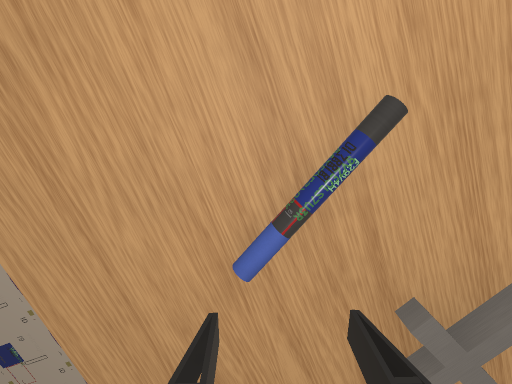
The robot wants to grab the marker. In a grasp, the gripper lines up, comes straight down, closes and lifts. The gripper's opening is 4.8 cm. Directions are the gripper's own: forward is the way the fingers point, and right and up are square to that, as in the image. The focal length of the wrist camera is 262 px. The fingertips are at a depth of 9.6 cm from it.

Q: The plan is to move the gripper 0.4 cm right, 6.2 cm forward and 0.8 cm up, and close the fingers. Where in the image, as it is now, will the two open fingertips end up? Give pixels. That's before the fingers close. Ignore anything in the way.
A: (236, 235) and (317, 234)

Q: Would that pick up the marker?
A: No.

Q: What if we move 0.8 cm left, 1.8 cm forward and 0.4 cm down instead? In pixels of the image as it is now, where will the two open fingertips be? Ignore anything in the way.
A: (205, 305) and (315, 303)

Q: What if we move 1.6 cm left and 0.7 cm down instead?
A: (175, 344) and (304, 341)

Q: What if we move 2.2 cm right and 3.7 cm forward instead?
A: (271, 270) and (365, 268)

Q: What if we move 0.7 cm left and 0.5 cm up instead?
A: (198, 316) and (330, 313)

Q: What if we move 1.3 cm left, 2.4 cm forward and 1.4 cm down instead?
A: (198, 312) and (300, 310)

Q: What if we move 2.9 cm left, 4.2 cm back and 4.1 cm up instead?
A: (6, 321) and (293, 315)

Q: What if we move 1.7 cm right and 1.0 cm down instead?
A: (263, 348) and (389, 345)
